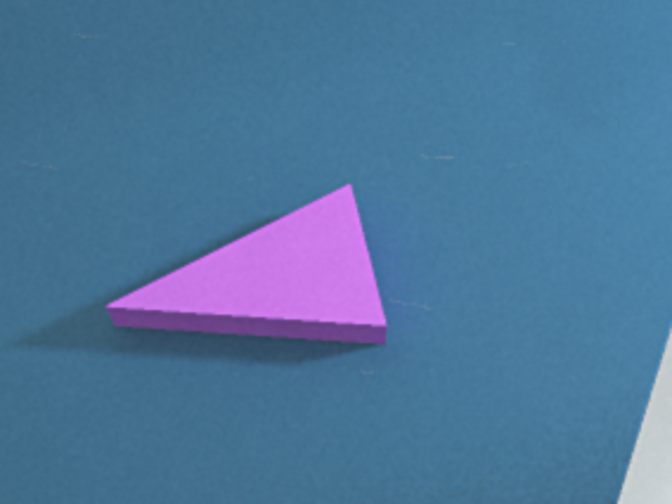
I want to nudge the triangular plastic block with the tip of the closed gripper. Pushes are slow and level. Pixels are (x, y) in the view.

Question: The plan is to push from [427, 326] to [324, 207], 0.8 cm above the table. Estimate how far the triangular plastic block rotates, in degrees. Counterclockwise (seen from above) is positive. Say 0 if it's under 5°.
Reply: 17
